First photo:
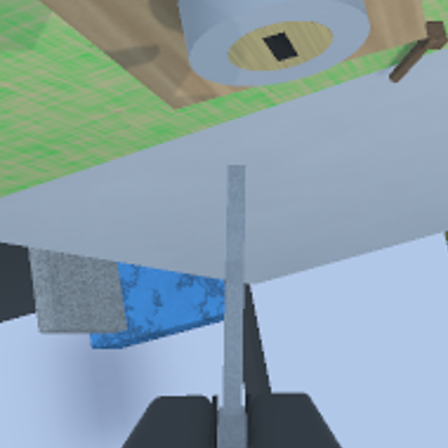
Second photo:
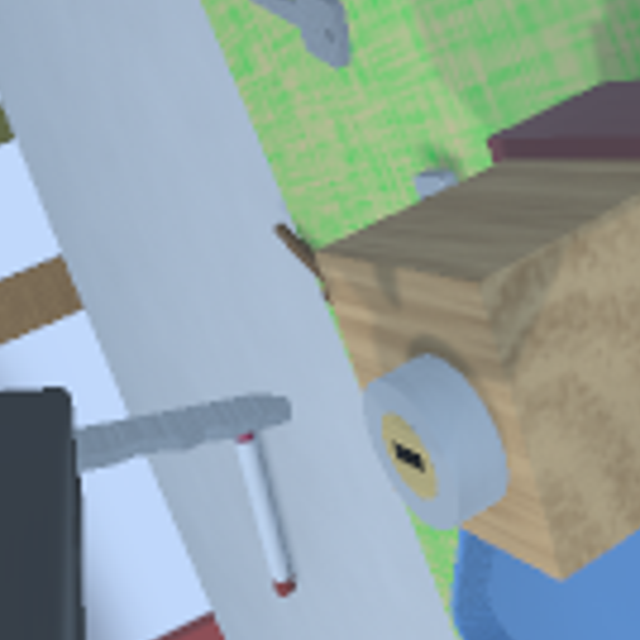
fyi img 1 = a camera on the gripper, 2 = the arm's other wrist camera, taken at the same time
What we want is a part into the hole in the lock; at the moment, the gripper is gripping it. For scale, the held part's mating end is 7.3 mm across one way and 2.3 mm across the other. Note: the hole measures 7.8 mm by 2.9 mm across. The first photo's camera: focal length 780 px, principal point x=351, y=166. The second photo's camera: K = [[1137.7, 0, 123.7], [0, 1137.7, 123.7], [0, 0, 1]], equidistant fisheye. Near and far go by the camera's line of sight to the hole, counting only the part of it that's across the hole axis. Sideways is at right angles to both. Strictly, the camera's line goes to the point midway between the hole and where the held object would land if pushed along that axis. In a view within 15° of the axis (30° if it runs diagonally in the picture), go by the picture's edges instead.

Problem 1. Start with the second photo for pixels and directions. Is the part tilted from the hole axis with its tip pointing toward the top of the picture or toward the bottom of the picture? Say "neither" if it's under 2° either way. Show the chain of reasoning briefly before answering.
Tip at x=288, y=408
20 mm back along its center line: x=145, y=438
If it were straight, that would be at x=155, y=473
The difference has a component of 35.8 px toward the top of the picture
At about 7.6 px/mm, that's 35.8 / 7.6 = 4.7 mm
Its tail end leans asin(4.7 / 20) = 14° that way, so its tip points toward the bottom of the picture
Answer: down
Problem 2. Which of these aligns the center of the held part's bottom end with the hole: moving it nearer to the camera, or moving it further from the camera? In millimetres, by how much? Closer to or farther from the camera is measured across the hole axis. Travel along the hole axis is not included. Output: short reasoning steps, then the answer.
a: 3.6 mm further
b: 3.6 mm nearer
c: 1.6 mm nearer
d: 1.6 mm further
The second photo: tip at x=288, y=408, hole at x=408, y=456
The first photo: tip at x=236, y=166, hole at x=281, y=47
Let g be the gap along the axis, d the offset away from the second photo's camera, and s the offset downward in the second photo
s ≈ -13.3 mm
In the second photo it looks 11.1 mm out along the axis: 0.94 g + 0.35 d + 0.02 s = 11.1
In the first photo it looks -9.2 mm across the axis (right is positive): 0.55 d + 0.84 s = -9.2
Solving: g = 10.8 mm, d = 3.6 mm
Answer: b
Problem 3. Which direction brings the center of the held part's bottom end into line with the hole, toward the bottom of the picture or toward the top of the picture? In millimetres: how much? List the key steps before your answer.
Tip at x=288, y=408, hole at x=408, y=456
Gap along the axis ≈ 10.7 mm
Pushed straight in, it lands at x=356, y=375
Its miss has a component of 96.9 px toward the top of the picture
Scale that way ≈ 7.29 px/mm
Offset = 96.9 / 7.29 = 13.3 mm
Answer: down, 13.3 mm
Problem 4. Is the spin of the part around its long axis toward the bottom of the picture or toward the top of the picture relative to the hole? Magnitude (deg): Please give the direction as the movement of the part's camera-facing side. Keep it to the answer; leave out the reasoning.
down, 17°
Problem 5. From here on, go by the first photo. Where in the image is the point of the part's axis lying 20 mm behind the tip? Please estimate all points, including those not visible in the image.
x=233, y=320
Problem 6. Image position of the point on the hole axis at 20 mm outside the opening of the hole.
x=315, y=199
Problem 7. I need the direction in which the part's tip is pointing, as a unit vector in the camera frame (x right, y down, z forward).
[-0.01, -0.98, 0.18]
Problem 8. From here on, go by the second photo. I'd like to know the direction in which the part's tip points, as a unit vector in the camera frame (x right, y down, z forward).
[0.97, -0.13, 0.21]
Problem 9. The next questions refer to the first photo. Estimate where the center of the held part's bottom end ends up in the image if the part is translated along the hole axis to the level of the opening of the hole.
x=221, y=92
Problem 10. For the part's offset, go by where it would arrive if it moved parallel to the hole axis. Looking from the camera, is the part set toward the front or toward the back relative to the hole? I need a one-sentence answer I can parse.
It is set toward the back.
